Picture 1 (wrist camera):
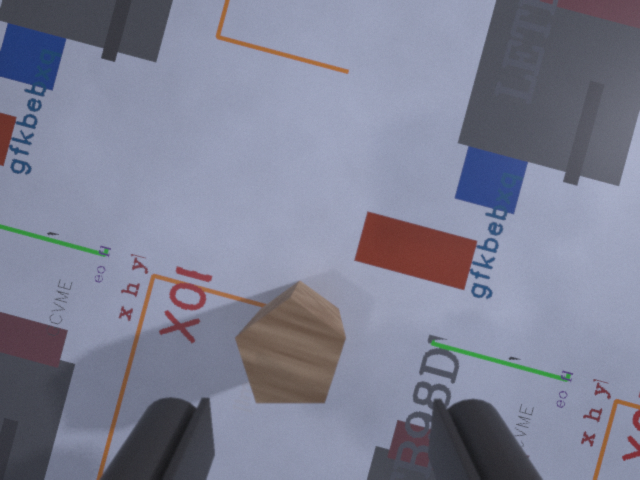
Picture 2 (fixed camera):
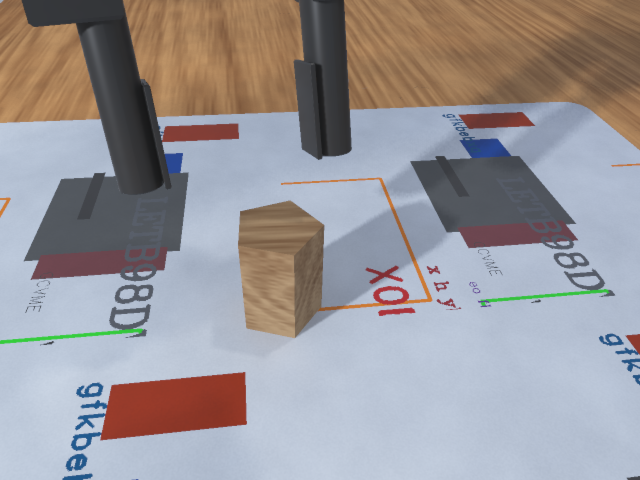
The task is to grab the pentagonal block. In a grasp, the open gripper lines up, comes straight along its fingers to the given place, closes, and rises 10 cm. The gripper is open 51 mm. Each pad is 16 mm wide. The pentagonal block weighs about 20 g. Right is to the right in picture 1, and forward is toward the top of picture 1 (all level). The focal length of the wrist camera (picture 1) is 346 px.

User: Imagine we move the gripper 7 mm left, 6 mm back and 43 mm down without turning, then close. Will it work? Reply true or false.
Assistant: true
